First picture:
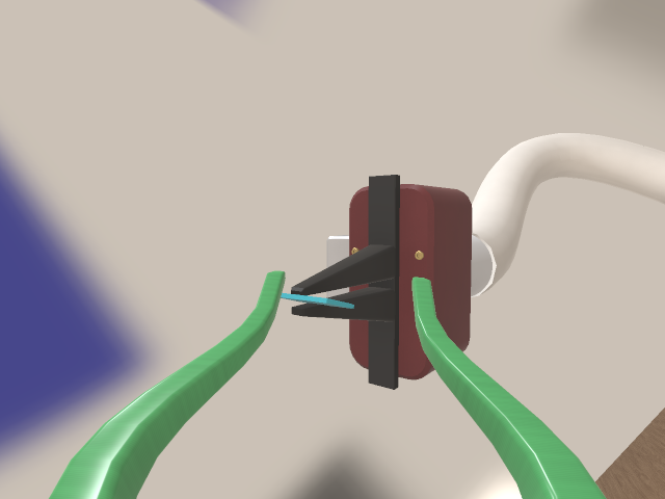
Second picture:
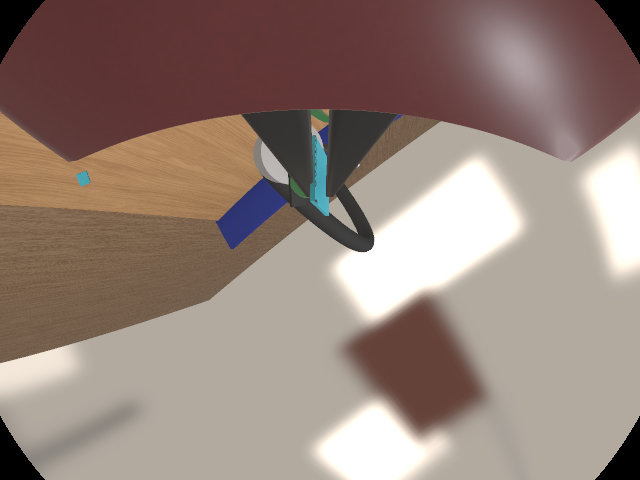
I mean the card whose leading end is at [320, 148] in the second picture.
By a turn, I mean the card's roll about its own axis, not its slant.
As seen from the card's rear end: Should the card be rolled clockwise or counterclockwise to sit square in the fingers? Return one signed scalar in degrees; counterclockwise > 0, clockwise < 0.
-16
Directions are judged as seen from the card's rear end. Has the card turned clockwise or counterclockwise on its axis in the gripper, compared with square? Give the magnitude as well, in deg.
counterclockwise, 16 deg
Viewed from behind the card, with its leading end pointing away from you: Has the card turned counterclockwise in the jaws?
yes
